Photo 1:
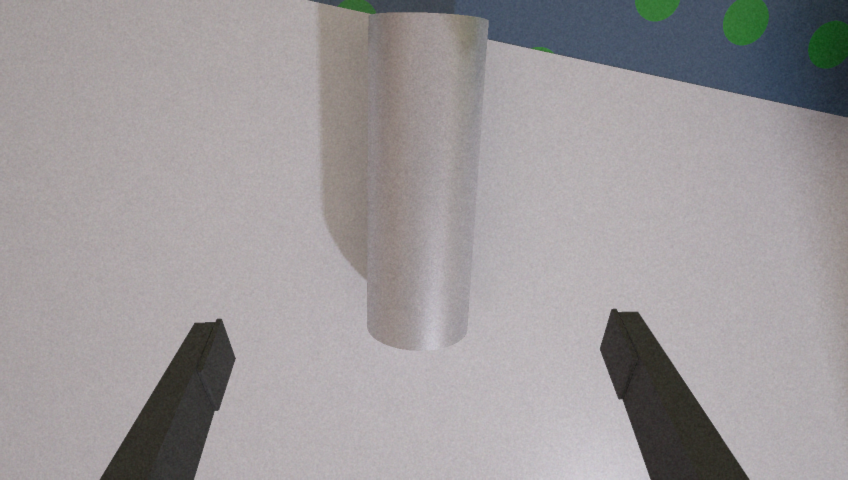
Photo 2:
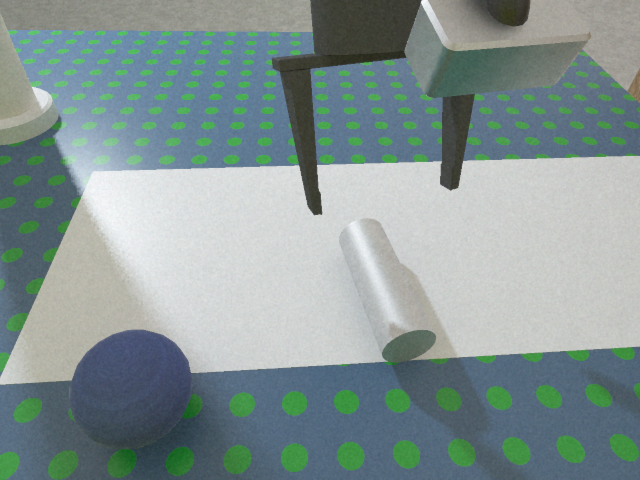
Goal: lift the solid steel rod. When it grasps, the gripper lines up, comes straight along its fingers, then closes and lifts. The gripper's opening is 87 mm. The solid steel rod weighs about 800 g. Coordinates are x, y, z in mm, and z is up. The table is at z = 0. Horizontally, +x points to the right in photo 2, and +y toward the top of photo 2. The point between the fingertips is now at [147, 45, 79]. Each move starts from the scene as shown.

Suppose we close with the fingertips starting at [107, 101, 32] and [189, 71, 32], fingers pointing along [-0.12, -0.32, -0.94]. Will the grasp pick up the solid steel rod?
No

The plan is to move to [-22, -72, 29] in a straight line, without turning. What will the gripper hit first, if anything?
The ball

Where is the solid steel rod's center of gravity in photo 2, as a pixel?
[382, 285]
